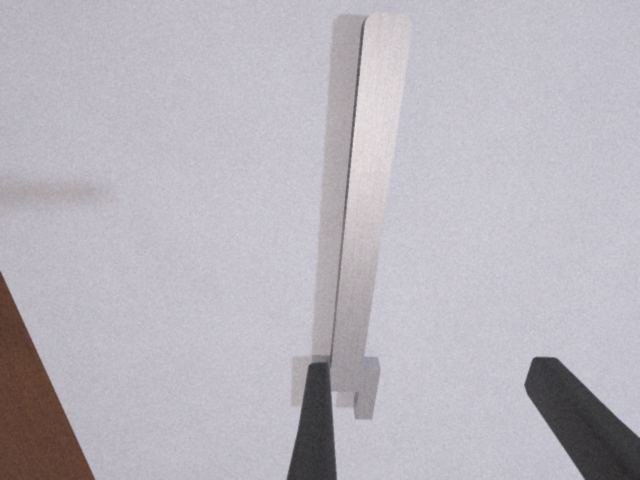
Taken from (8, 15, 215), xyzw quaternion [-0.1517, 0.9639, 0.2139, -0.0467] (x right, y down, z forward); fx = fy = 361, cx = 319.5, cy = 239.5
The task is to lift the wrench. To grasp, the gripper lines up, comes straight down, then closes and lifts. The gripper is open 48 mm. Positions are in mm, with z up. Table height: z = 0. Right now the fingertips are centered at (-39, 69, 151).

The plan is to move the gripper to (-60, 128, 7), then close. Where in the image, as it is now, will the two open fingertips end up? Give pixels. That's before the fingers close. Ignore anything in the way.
(320, 281) and (391, 280)

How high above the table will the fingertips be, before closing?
7 mm

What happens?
It's held firmly, and lifts cleanly.

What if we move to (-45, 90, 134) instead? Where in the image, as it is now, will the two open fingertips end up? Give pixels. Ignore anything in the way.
(322, 385) and (477, 381)

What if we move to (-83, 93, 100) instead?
(405, 346) and (520, 343)

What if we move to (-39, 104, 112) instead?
(294, 363) and (421, 360)

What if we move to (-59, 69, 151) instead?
(404, 394) and (595, 389)

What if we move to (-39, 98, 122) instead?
(297, 372) and (436, 369)

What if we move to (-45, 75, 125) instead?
(338, 329) and (489, 326)

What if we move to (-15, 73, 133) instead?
(242, 318) and (413, 315)
